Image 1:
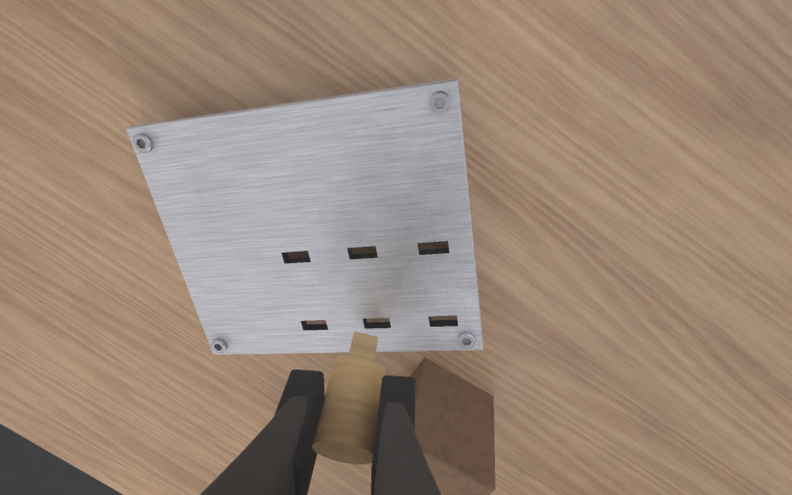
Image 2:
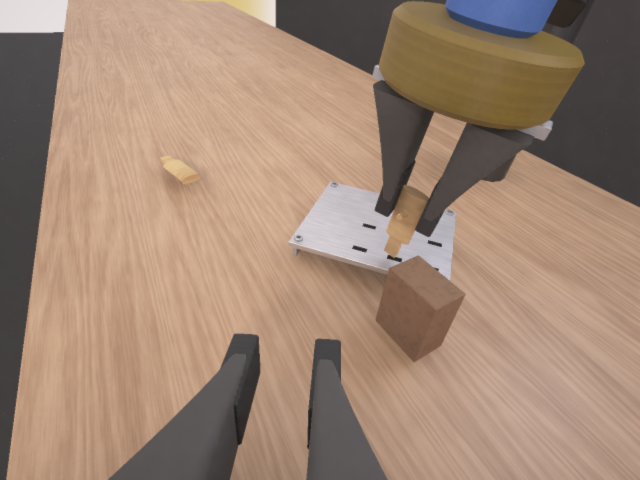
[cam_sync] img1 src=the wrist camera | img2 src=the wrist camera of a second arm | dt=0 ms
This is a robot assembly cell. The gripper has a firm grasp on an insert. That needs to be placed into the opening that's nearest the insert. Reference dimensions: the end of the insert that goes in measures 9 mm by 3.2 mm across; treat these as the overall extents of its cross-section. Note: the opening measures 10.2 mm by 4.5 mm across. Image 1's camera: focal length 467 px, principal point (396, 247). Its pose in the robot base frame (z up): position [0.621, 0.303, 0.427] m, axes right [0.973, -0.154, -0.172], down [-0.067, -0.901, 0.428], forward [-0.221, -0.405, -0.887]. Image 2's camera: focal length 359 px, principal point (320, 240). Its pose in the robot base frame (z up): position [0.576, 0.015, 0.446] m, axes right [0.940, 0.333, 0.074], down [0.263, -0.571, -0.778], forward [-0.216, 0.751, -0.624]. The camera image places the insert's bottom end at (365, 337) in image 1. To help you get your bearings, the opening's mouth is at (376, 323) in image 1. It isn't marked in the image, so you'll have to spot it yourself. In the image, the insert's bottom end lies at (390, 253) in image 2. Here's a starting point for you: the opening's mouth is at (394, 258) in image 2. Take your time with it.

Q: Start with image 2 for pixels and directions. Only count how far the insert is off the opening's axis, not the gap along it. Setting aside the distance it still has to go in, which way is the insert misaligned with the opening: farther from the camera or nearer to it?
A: Nearer
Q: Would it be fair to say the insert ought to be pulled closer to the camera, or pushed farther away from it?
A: pushed
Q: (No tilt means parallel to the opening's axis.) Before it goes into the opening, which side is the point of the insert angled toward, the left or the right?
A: It's angled toward the left.
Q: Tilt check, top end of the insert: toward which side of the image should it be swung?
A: Left
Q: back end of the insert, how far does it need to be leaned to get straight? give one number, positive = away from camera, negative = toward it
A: +1.8°
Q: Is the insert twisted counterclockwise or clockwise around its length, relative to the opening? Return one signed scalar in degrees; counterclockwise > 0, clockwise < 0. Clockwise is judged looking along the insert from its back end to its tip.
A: -23.1
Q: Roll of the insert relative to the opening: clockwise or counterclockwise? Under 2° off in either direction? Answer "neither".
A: clockwise
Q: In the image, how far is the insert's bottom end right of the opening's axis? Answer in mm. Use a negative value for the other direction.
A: -3.6
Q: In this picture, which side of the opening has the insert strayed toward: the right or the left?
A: It has strayed toward the left.
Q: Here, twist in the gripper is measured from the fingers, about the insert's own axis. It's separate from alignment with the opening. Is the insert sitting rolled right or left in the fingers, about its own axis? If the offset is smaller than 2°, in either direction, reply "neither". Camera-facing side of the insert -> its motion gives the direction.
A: left
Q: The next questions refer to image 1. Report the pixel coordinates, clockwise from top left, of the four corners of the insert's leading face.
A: (354, 331), (377, 336), (375, 343), (353, 337)
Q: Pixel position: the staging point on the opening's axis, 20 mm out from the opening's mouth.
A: (364, 357)
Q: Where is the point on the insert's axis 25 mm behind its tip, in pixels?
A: (356, 386)
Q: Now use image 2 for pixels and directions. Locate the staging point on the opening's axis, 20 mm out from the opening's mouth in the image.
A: (400, 235)
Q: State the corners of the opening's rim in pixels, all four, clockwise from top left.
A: (387, 254), (402, 258), (401, 262), (386, 258)
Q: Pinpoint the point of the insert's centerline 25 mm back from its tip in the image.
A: (402, 225)
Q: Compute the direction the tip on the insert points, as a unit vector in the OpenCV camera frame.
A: [-0.17, 0.73, 0.67]
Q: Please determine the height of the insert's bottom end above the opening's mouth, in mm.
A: 5.3
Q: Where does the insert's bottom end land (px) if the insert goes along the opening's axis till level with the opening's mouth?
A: (388, 259)
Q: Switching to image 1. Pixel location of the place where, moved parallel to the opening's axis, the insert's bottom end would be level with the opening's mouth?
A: (368, 328)
